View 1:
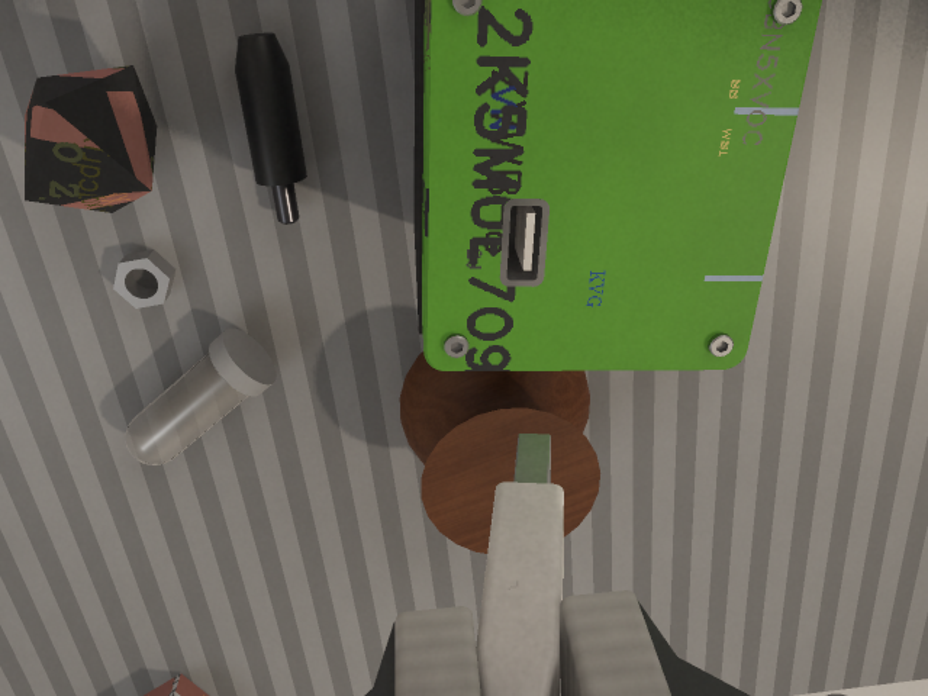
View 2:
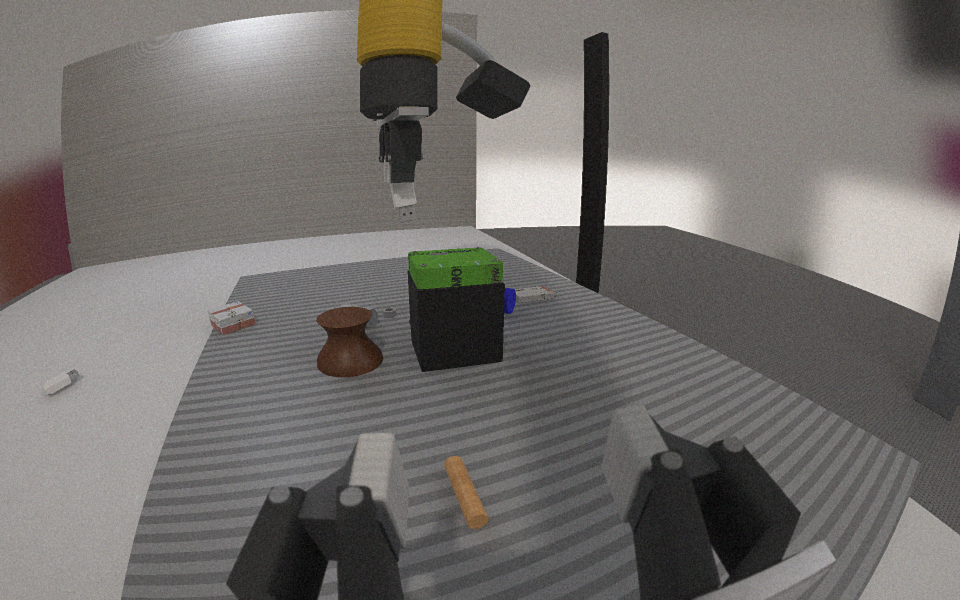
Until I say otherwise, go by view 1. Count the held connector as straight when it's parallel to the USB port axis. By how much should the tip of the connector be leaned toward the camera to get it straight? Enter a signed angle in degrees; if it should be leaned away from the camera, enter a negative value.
-4°
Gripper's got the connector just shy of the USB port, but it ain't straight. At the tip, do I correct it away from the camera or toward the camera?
Away
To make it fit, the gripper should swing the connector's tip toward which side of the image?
Left
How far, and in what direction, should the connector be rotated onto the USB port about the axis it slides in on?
5 degrees clockwise
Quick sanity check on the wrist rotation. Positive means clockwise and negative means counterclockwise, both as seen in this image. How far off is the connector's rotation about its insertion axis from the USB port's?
-5°
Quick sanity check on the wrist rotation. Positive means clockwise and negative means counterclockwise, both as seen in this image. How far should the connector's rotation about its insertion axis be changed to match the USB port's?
5°
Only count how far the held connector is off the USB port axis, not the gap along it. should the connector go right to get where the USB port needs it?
yes
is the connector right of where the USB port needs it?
no
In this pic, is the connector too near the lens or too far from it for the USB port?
Too far
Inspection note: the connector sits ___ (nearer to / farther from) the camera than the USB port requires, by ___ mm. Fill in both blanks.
Farther from, 21.9 mm
